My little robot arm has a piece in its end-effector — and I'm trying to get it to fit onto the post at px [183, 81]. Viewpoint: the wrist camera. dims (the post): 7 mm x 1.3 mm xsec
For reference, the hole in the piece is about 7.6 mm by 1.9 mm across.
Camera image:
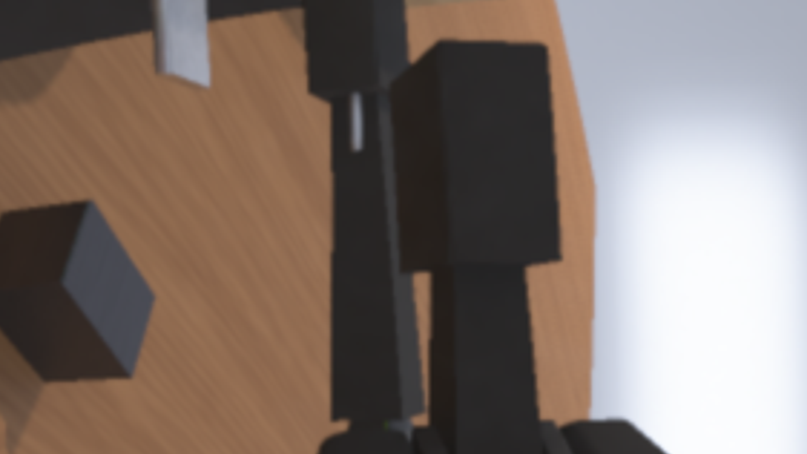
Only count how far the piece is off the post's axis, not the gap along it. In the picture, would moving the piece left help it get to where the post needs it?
Yes

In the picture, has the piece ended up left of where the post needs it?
No

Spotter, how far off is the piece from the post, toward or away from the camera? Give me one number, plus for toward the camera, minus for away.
+2 mm

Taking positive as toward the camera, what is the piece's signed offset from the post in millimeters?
+2 mm

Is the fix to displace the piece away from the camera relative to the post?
Yes
